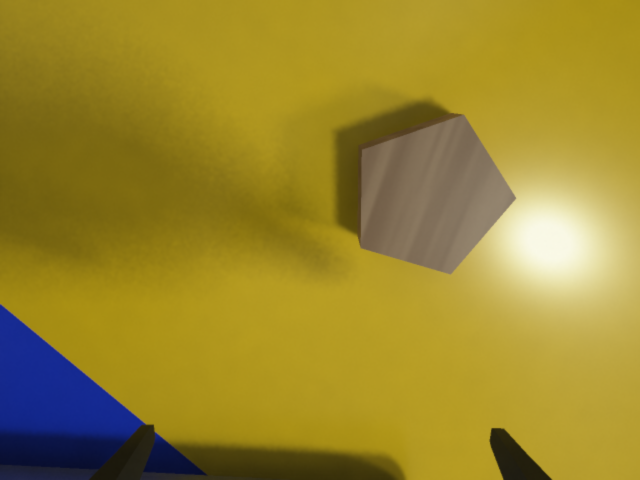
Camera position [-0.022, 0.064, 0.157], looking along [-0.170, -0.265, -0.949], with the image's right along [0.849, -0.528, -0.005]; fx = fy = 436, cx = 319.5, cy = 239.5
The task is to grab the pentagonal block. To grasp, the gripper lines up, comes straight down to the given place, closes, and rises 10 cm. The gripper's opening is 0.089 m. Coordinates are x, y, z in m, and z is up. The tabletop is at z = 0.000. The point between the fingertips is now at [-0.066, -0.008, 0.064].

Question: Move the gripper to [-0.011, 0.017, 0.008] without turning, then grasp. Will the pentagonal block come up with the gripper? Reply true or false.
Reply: true

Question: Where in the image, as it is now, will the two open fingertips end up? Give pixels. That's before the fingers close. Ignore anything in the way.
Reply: [291, 197] and [546, 200]

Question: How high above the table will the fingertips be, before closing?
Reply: 0.008 m

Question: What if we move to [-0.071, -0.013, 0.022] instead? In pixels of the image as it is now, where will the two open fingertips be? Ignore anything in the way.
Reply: [195, 361] and [441, 363]

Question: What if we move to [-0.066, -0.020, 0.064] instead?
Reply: [181, 460] and [508, 464]

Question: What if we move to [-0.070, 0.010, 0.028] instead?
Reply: [149, 320] and [417, 323]
